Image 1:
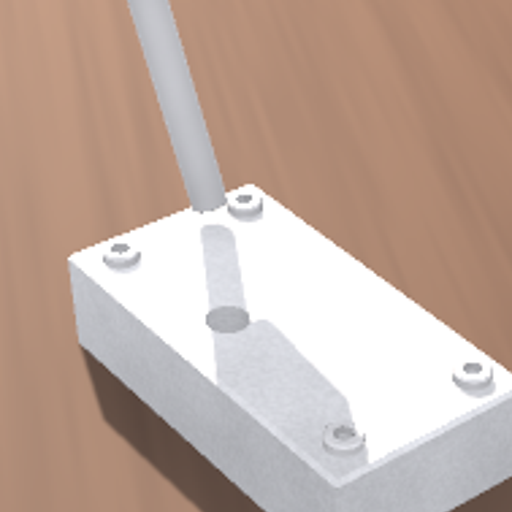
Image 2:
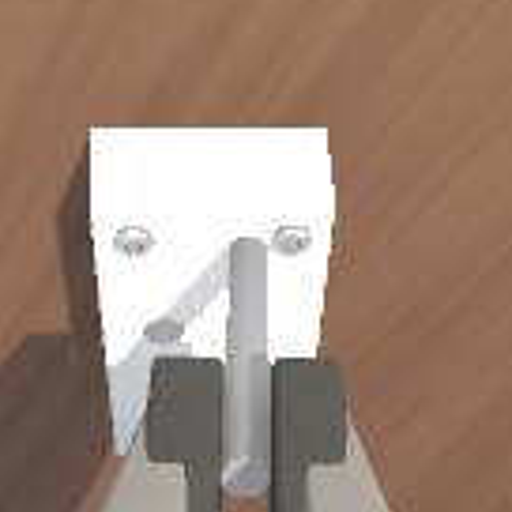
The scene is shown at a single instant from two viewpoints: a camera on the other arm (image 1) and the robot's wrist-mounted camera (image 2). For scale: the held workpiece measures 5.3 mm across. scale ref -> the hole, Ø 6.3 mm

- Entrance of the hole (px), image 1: (227, 319)
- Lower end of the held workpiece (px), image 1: (210, 206)
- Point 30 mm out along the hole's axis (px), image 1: (218, 118)
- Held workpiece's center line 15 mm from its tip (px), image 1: (179, 105)
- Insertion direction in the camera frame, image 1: [-0.03, 0.69, 0.72]
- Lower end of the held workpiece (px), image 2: (249, 251)
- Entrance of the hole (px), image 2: (163, 331)
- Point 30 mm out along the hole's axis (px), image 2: (165, 506)
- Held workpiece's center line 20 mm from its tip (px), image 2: (248, 331)
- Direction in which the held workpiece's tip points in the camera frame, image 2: [-0.02, -0.56, 0.82]
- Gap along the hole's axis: 0.3 cm
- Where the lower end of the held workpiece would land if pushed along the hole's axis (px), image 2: (248, 237)
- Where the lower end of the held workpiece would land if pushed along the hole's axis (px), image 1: (211, 222)

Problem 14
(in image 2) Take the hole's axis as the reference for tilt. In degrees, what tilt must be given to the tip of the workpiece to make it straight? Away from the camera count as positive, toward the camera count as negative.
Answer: -20°

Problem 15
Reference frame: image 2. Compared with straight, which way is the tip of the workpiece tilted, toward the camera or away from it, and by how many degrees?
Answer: Away from the camera, 20°

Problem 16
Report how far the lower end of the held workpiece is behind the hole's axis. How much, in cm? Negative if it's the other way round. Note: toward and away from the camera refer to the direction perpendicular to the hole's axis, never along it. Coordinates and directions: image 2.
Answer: -2.0

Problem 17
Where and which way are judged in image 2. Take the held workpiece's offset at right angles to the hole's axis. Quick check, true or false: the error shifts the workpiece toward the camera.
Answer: True

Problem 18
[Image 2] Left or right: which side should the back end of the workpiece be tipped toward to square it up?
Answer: Right

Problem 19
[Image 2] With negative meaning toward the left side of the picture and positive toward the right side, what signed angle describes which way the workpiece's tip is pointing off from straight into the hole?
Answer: +3°

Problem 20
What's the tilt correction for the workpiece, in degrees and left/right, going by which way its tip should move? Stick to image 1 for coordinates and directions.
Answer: 14° left

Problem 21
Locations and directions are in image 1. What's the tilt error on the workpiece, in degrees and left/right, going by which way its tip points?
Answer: 14° right
